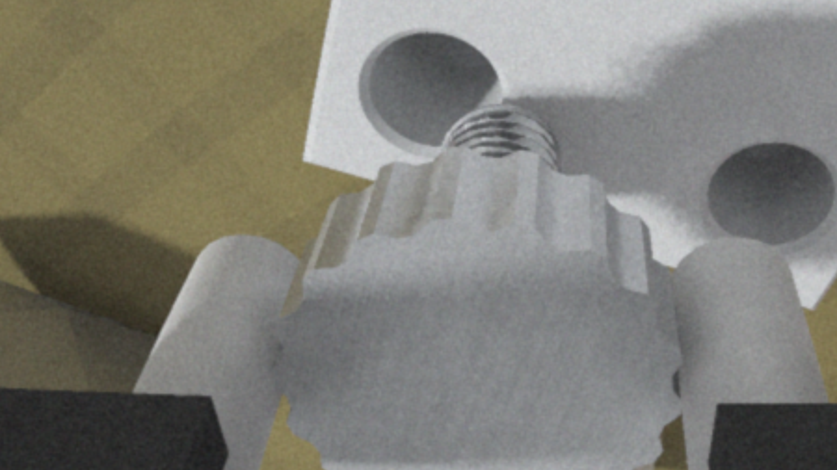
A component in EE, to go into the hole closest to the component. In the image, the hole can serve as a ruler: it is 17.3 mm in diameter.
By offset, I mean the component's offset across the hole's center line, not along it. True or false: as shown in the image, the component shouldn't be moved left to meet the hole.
False
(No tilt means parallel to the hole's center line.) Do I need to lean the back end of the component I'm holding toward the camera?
No.
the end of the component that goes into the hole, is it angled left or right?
left
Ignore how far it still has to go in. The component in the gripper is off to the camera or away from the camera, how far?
Away from the camera, 4.7 mm.
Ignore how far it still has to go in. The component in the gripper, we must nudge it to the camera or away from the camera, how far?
To the camera, 4.7 mm.
